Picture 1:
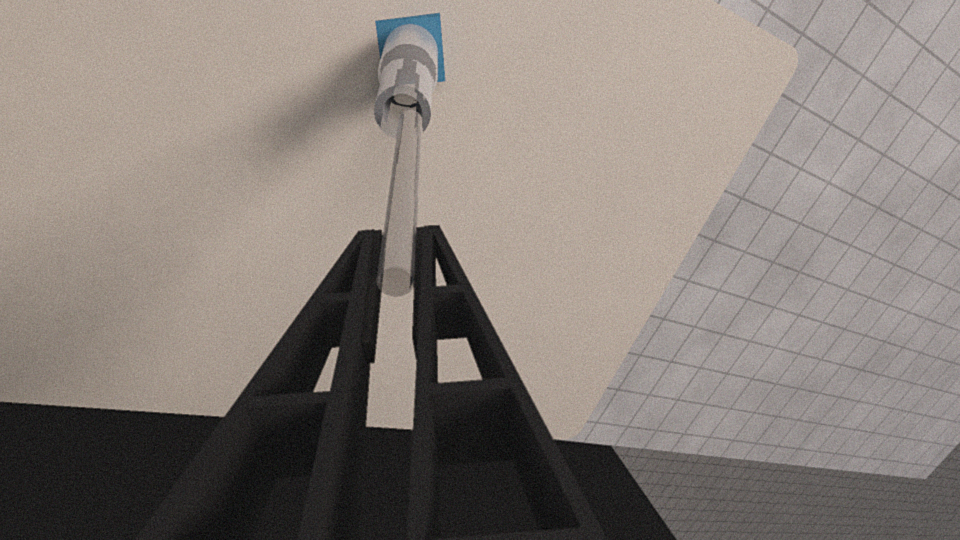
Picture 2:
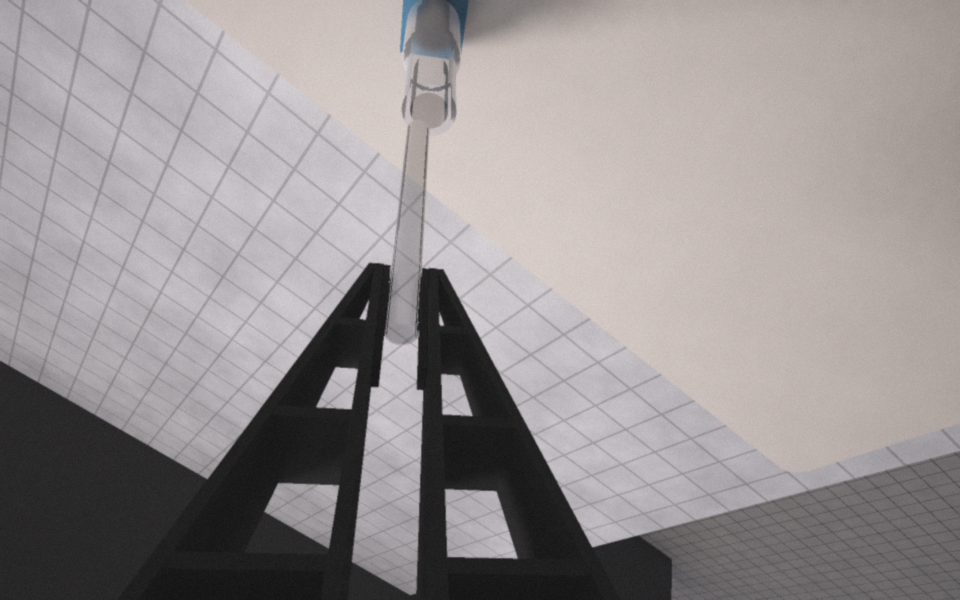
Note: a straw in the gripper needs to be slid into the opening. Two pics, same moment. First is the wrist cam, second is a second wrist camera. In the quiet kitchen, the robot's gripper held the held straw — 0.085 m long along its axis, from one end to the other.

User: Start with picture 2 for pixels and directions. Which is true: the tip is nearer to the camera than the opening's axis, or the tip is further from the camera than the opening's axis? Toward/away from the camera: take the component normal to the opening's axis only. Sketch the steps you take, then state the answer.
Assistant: Picture 2: tip at [418, 130], opening at [429, 111]
Picture 1: tip at [410, 121], opening at [402, 113]
Let g be the gap along the axis, d the offset away from picture 2's camera, and s the offset to the right in picture 2
s ≈ -3.1 mm
In picture 2 it looks 5.9 mm out along the axis: 0.45 g + 0.89 d + 0.02 s = 5.9
In picture 1 it looks 1.9 mm out along the axis: 0.33 g - 0.9 d + 0.27 s = 1.9
Solving: g = 11.2 mm, d = 1.1 mm
So: Further
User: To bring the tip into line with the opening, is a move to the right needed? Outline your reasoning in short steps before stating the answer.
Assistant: Tip at [418, 130], opening at [429, 111]
Gap along the axis ≈ 11.1 mm
Pushed straight in, it lands at [419, 113]
Its miss has a component of 9.5 px to the left
Scale that way ≈ 3.1 px/mm
Offset = 9.5 / 3.1 = 3.1 mm
So: Yes
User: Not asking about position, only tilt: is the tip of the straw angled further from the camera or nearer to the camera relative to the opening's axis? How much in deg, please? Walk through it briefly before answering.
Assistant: If it were straight, the straw would be seen about 29° from end-on
It's seen about 29° from end-on
Its rear end leans 29 - 29 = 0°
So: 0°
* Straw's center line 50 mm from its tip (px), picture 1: [403, 196]
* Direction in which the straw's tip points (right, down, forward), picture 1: [-0.06, -0.55, 0.84]
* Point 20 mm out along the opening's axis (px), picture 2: [427, 142]
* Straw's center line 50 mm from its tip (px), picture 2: [409, 229]
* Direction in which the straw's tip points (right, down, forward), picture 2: [-0.03, -0.71, 0.70]
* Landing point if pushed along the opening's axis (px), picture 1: [411, 108]
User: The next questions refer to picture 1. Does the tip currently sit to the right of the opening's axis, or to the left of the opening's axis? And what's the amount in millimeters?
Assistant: Right, 2.7 mm
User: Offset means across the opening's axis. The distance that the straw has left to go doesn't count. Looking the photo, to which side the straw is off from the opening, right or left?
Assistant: Right
